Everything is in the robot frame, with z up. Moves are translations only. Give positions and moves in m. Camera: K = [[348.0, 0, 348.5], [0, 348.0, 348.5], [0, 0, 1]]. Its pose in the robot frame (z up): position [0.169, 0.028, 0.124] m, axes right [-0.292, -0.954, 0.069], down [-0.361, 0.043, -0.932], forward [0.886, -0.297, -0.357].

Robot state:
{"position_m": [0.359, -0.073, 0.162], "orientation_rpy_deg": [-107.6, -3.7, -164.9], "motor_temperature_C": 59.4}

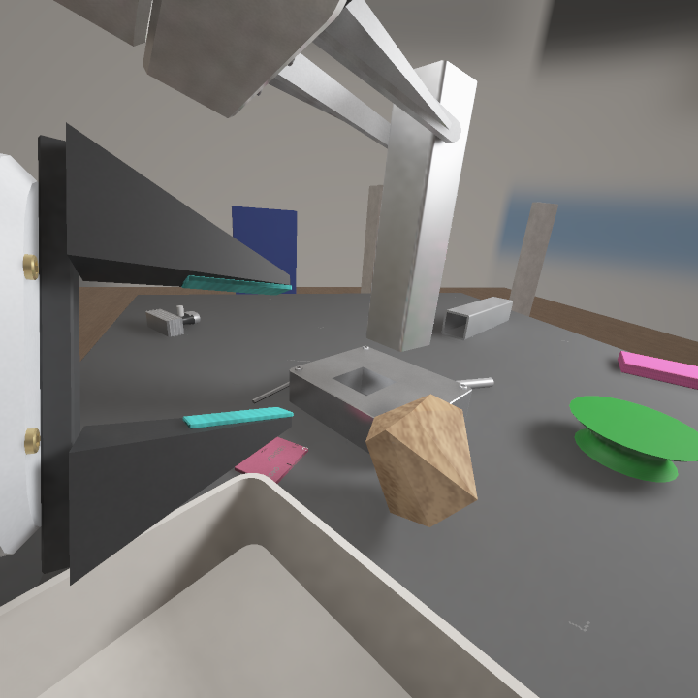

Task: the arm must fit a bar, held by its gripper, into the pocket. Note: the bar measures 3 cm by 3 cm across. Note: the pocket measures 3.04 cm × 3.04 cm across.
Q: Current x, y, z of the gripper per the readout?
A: [0.359, -0.073, 0.162]

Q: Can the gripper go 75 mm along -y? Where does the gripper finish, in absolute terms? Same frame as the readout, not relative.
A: [0.359, -0.148, 0.162]
